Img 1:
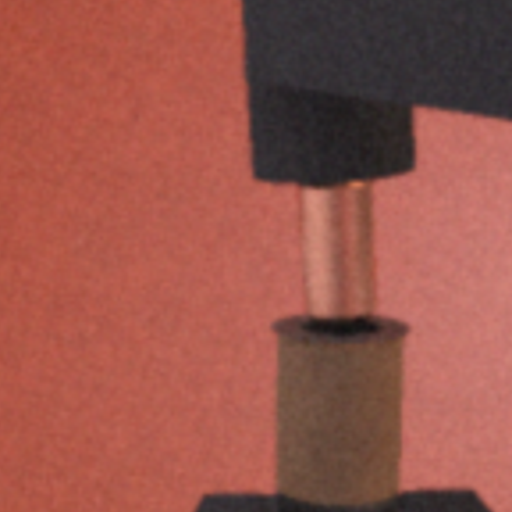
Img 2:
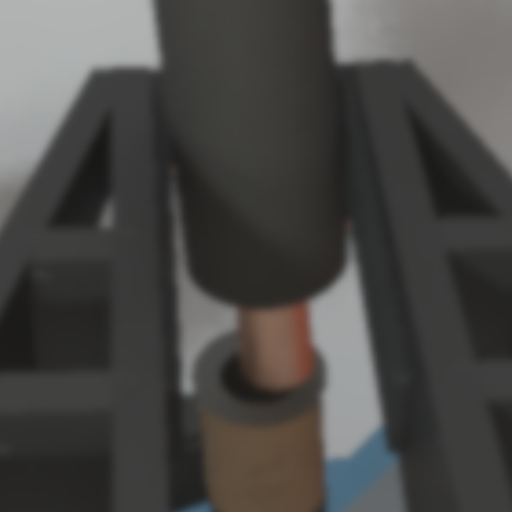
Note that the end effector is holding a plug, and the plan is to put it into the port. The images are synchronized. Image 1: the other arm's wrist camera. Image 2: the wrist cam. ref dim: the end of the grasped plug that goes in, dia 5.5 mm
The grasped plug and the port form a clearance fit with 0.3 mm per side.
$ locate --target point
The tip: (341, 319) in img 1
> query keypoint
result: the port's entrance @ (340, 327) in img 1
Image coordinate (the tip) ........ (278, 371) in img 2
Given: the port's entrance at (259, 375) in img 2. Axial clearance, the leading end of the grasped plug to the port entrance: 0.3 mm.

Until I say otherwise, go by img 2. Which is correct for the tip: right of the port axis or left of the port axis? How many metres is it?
Right, 0.0015 m

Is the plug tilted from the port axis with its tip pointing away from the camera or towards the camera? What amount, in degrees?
Towards, 4°

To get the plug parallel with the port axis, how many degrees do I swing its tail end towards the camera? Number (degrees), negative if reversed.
4

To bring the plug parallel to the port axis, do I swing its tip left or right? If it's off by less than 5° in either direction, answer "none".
none

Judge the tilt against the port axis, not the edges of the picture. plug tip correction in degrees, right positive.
-2
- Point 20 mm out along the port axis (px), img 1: (346, 49)
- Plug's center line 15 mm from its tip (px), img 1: (331, 115)
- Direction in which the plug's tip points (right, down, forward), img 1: [0.07, 0.97, 0.25]
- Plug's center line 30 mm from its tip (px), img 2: (244, 33)
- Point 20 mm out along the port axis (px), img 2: (244, 170)
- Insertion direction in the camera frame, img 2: [0.09, 0.84, 0.54]
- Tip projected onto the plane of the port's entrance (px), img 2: (278, 374)
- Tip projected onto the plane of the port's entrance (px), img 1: (341, 323)
